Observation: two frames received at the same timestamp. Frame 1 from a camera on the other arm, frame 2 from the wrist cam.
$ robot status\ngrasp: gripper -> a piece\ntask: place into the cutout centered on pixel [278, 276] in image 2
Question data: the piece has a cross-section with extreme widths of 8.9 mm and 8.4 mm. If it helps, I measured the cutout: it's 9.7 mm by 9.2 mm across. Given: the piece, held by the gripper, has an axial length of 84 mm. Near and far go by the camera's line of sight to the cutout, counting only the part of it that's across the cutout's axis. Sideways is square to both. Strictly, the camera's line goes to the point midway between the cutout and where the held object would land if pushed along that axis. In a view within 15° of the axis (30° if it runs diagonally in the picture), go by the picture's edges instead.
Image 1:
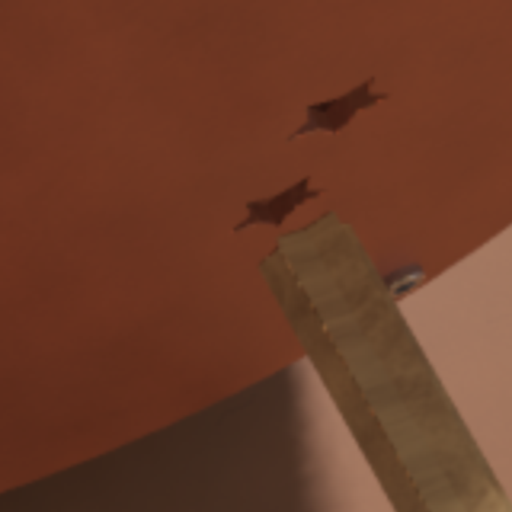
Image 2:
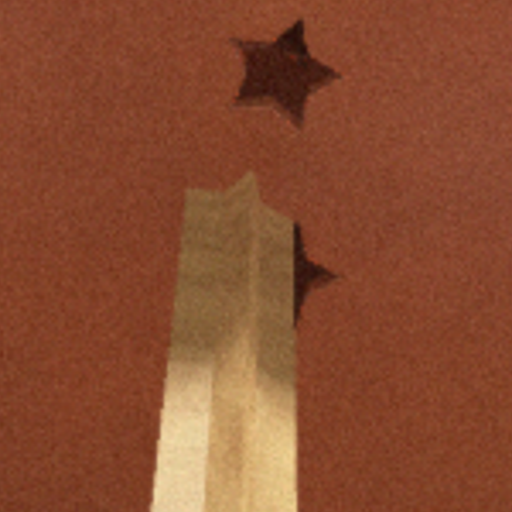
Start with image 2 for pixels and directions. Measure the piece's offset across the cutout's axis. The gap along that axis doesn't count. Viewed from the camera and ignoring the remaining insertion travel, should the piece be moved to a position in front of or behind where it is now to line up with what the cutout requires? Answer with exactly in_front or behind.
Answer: behind
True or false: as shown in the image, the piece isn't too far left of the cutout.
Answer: False
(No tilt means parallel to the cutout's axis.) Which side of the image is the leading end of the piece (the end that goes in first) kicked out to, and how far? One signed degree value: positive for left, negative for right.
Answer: 2°
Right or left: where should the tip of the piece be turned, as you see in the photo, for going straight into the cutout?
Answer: right
